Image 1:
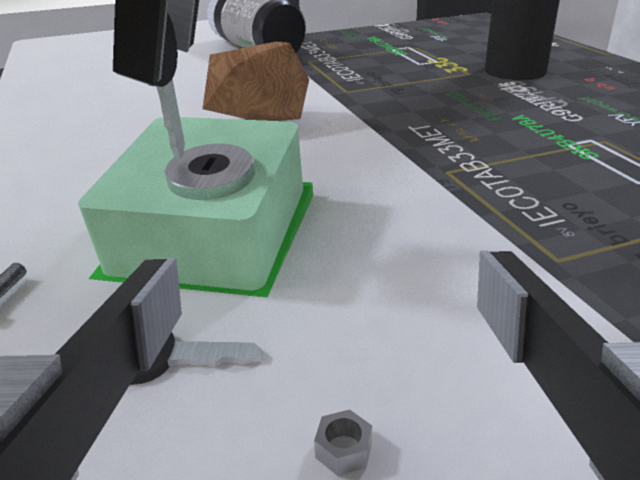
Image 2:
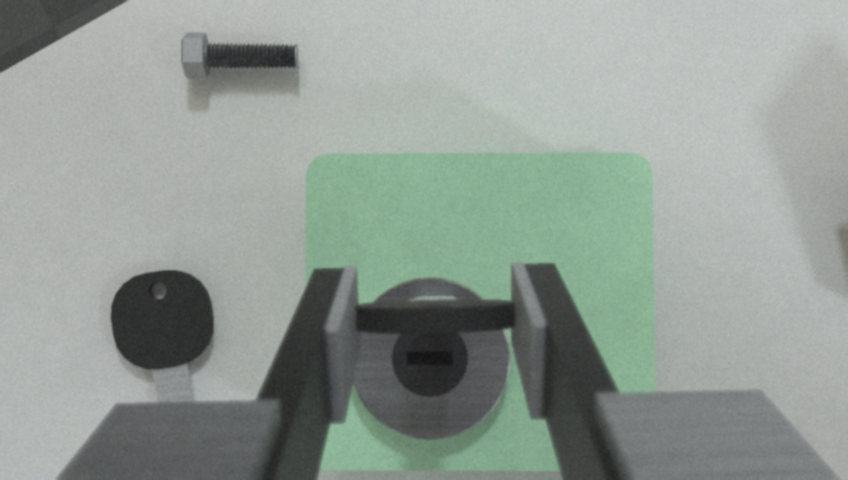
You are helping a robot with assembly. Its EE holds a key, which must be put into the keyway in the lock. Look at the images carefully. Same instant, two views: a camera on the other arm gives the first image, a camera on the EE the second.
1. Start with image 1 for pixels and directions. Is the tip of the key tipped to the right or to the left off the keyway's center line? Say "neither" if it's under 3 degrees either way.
neither

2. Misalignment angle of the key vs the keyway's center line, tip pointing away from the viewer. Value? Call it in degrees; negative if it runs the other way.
-0.9

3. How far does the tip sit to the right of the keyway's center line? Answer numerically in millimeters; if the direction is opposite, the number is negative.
-9.6

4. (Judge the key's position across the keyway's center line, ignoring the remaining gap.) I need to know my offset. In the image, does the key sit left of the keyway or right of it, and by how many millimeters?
Left of it, 9.6 mm

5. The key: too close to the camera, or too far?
Too far

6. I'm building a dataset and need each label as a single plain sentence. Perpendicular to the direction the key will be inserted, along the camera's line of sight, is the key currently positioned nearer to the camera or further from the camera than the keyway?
It is positioned further from the camera.

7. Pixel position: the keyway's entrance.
(209, 164)

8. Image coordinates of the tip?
(178, 156)

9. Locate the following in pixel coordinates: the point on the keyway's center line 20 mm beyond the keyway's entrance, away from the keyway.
(198, 110)

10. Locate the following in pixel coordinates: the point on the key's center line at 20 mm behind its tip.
(168, 102)

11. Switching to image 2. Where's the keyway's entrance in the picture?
(429, 358)

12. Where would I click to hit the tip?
(429, 302)

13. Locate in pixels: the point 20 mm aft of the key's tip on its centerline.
(432, 308)

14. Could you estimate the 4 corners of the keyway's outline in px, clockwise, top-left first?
(406, 351), (453, 351), (453, 365), (406, 365)

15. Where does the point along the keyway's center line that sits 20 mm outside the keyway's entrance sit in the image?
(429, 371)

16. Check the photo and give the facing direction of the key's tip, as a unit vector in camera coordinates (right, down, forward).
[-0.01, 0.03, 1.00]

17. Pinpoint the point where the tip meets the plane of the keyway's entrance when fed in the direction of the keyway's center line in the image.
(430, 301)

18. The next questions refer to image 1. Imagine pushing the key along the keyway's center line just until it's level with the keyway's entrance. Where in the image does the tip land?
(180, 162)

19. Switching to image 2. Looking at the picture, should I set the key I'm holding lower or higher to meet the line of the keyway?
lower
